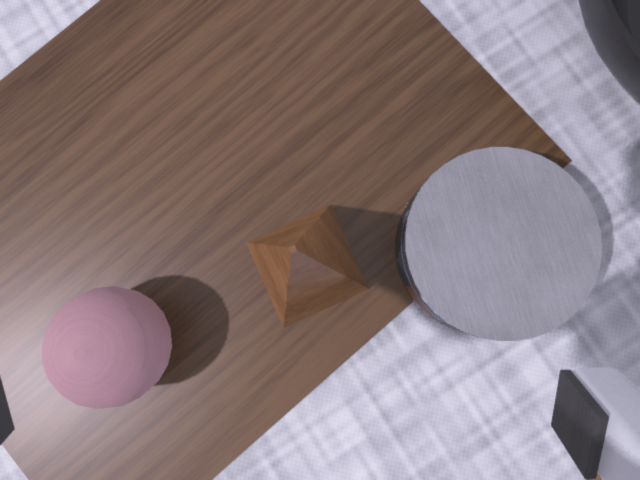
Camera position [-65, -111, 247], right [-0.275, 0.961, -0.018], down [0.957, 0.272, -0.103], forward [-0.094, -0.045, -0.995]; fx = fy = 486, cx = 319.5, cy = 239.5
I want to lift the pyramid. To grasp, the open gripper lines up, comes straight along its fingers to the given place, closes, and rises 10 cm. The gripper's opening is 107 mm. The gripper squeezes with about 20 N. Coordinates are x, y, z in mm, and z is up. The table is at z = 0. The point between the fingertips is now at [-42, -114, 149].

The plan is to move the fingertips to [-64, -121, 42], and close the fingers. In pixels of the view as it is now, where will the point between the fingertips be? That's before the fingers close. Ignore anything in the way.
[305, 286]

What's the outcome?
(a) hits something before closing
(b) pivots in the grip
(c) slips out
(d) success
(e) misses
d

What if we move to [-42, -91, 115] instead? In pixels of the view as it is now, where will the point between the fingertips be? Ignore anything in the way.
[375, 395]

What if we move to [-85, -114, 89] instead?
[334, 229]
